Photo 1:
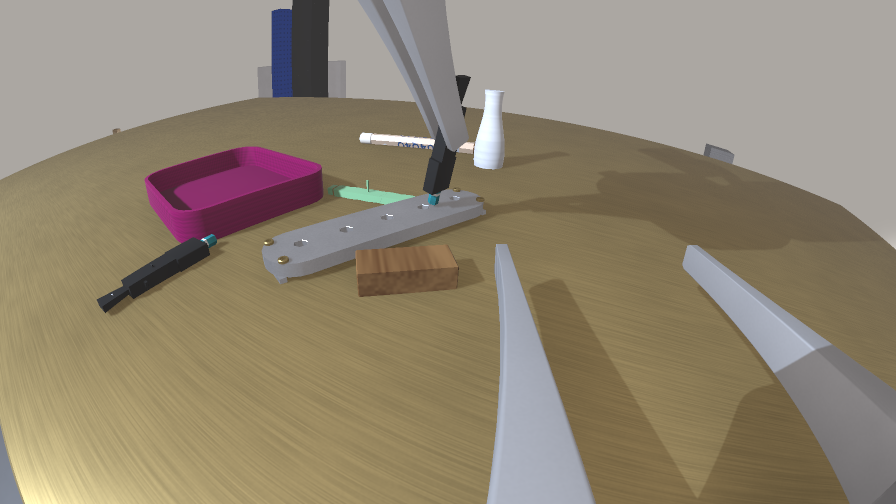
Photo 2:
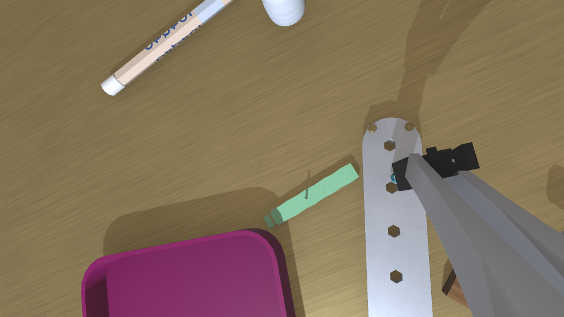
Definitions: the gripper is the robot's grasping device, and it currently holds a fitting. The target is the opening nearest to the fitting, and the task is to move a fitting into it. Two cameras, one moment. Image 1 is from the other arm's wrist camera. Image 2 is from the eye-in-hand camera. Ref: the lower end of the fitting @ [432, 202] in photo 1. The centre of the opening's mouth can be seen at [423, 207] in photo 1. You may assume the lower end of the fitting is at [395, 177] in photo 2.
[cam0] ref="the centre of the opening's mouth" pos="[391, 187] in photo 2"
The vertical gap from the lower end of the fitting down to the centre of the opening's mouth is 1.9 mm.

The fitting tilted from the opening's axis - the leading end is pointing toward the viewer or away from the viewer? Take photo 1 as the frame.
away
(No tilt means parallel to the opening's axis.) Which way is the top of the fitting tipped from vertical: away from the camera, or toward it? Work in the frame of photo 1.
toward
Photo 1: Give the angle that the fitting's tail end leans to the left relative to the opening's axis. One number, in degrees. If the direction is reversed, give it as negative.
-9
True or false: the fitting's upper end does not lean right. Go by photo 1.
false
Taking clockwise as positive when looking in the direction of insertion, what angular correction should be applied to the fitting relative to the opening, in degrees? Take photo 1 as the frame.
12°
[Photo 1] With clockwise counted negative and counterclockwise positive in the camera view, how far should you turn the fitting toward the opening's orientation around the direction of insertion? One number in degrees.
-12°
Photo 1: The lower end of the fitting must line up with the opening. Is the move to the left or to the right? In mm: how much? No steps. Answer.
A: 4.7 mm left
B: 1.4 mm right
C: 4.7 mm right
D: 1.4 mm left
A
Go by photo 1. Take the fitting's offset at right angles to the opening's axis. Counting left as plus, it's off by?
-4.7 mm
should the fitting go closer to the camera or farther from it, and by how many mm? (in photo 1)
closer to the camera, 1.7 mm
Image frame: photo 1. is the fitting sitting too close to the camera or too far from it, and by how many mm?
too far from the camera, 1.7 mm
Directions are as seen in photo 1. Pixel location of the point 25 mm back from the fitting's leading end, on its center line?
[443, 157]
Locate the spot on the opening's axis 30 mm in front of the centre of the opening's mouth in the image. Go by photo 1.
[425, 148]
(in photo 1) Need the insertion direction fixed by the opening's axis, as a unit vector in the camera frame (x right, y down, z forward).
[-0.06, 0.87, 0.48]
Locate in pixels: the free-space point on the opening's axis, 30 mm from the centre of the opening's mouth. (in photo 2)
[399, 183]
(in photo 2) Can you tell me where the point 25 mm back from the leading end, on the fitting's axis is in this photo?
[416, 171]
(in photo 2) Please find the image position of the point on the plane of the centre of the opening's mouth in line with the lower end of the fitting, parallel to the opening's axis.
[395, 178]
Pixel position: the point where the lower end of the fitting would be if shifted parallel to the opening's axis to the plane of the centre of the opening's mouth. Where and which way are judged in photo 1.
[432, 206]
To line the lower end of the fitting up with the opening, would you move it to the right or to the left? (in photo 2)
left
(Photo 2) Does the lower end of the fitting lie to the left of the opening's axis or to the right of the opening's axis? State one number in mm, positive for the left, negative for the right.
-1.7
